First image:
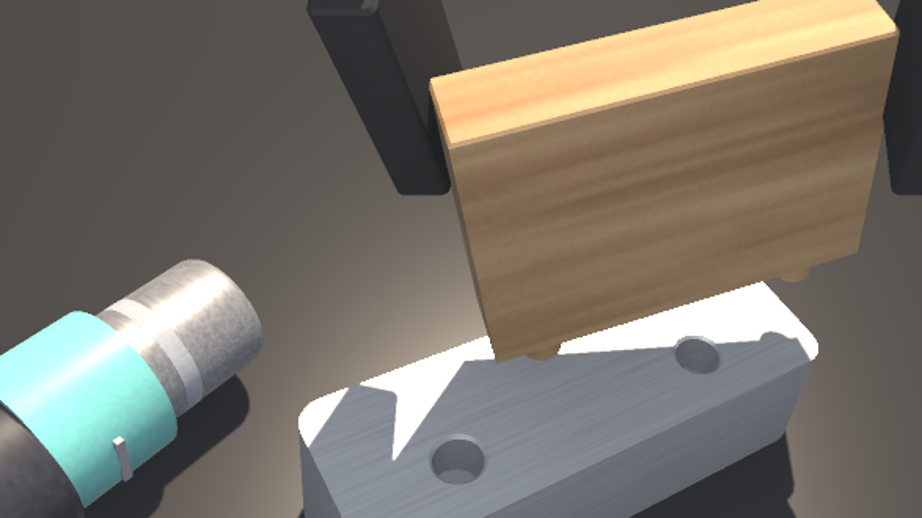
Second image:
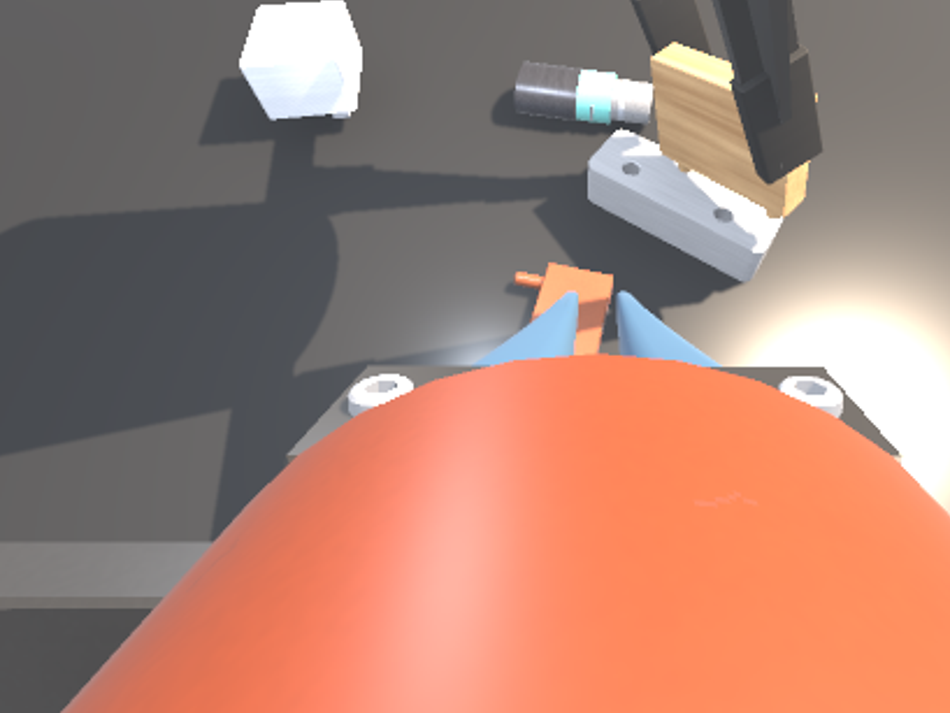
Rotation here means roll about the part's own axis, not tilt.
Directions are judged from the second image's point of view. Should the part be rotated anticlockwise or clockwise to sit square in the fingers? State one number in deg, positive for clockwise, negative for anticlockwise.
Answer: +21
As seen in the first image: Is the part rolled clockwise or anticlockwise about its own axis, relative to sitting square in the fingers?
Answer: anticlockwise
